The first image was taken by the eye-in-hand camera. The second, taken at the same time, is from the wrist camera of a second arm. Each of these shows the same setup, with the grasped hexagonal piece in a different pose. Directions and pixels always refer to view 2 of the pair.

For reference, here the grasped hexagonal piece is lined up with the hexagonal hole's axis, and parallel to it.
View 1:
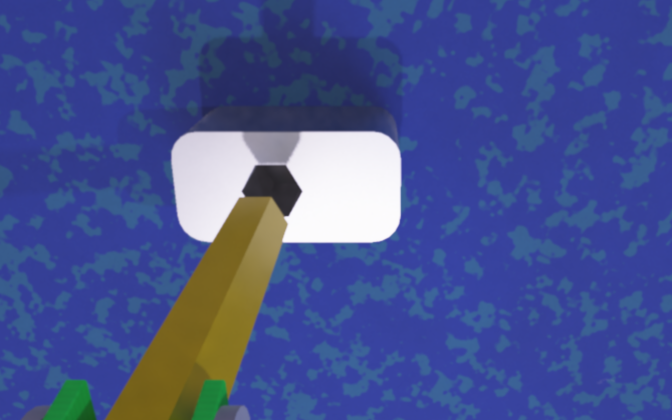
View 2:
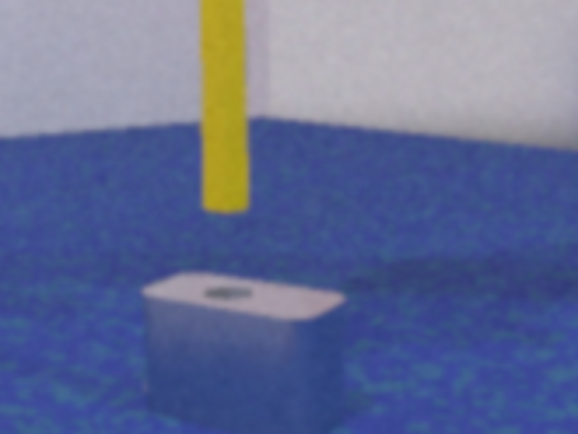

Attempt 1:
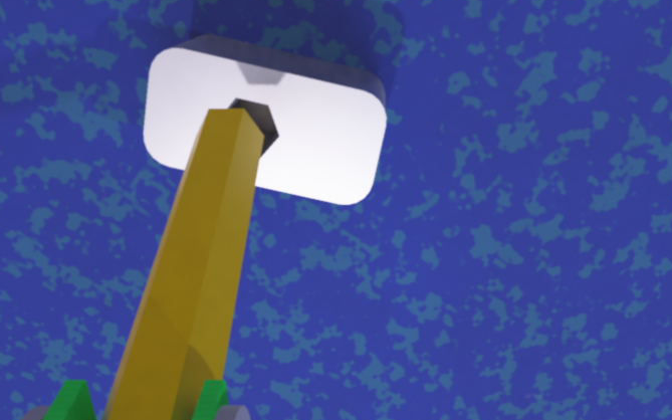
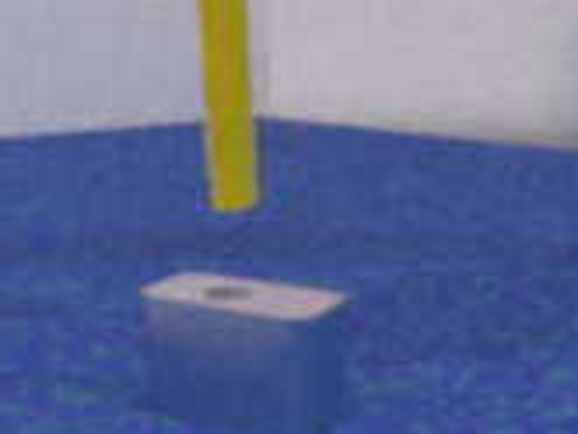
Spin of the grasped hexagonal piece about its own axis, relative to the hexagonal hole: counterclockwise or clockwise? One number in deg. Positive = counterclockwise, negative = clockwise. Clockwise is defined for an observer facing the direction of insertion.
+12.8
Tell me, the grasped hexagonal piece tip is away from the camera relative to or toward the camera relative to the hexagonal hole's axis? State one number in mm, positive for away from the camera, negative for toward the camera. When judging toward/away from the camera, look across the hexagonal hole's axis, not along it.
+4
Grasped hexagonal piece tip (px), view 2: [234, 204]

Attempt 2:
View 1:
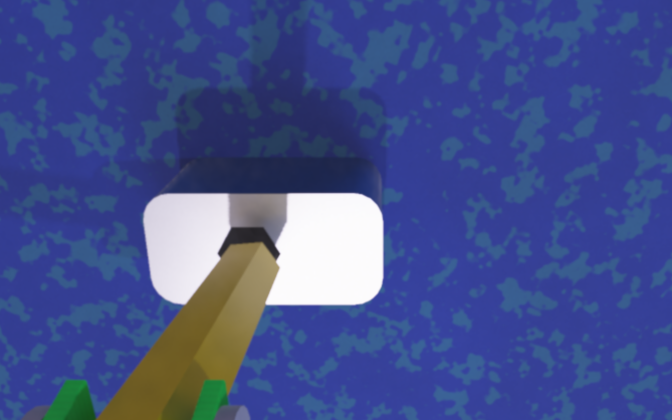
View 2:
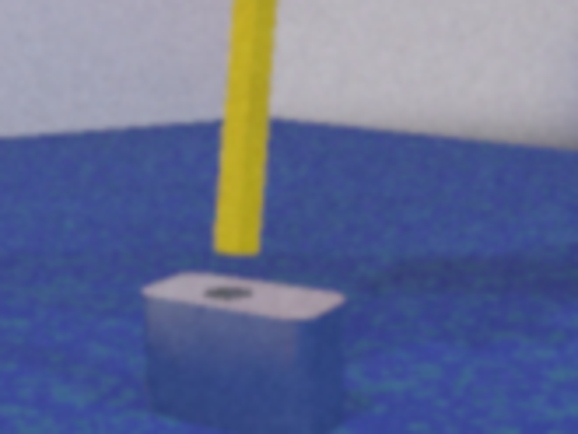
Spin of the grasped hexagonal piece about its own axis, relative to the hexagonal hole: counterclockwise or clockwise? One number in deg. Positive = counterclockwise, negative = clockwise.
+4.4
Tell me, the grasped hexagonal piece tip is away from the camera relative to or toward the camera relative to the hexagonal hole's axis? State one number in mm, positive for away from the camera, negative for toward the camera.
-1
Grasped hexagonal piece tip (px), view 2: [235, 252]

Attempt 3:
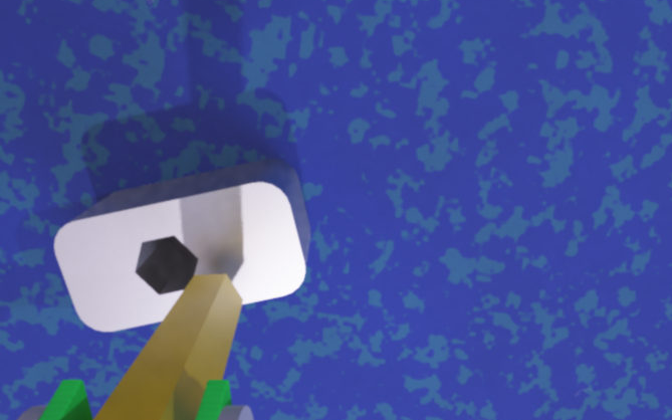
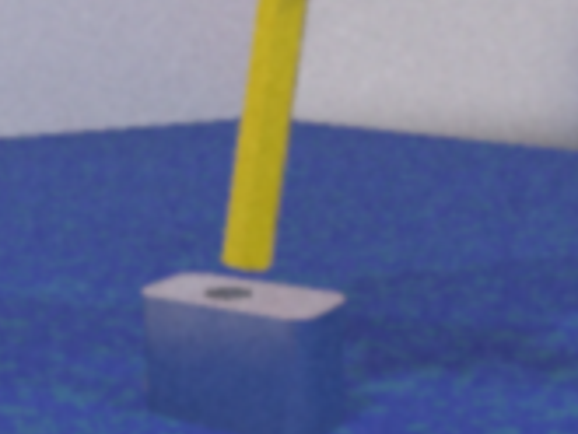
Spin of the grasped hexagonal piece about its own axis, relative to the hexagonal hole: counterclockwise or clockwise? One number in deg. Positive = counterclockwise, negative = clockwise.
-11.4
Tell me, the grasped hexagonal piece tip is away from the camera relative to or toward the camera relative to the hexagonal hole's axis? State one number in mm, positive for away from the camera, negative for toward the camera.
-12
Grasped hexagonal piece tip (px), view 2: [246, 266]

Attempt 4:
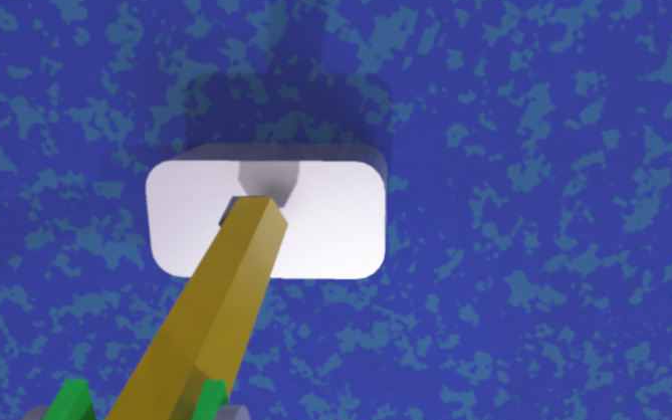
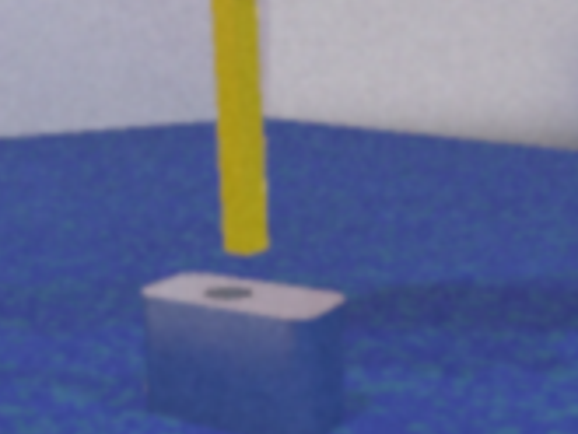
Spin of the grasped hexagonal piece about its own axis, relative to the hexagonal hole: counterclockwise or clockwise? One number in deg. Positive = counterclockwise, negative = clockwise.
0.0
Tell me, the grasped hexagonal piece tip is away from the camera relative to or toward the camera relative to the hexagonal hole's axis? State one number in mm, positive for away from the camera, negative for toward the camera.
0
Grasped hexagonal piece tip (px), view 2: [246, 248]
